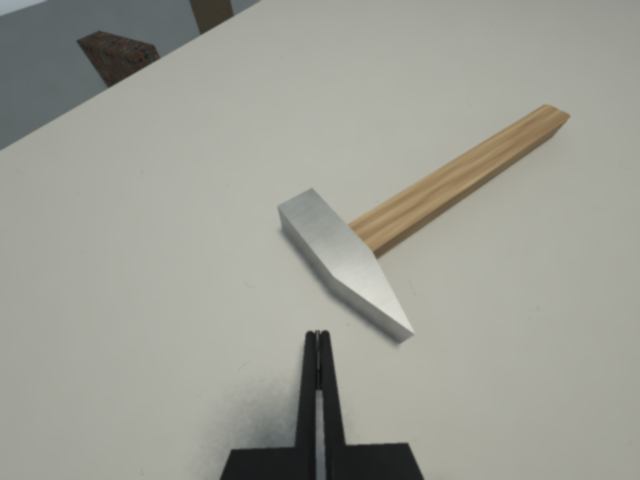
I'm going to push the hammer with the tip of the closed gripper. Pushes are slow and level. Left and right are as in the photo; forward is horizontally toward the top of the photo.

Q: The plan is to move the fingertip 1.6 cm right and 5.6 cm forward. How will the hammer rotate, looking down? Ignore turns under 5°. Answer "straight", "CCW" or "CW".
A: straight

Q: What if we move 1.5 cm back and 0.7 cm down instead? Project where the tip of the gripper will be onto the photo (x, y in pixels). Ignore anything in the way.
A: [318, 384]
